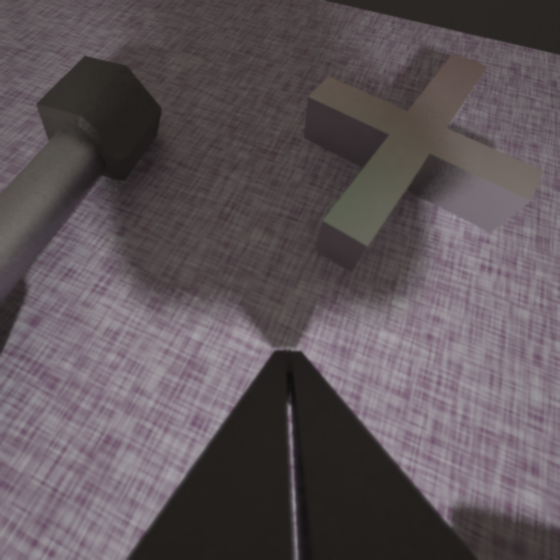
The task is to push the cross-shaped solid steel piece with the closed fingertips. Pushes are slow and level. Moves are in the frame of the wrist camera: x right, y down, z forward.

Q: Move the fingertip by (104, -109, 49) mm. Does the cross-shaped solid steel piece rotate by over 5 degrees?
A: Yes.
